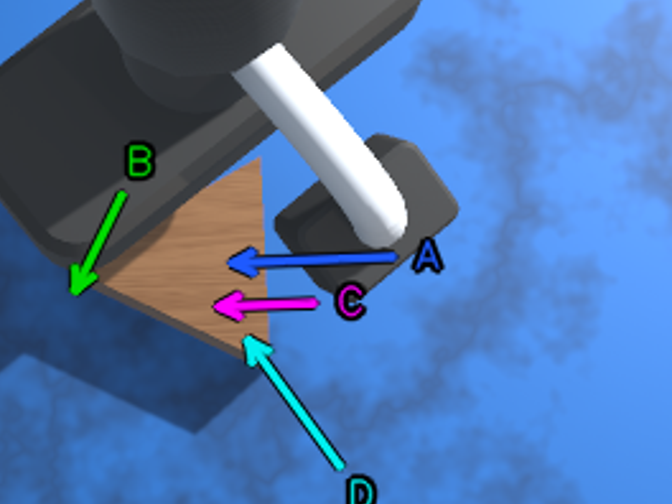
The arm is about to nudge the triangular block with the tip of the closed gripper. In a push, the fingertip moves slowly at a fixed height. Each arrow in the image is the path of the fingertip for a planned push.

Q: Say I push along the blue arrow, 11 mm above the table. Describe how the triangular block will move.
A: It slides along with almost no turn.
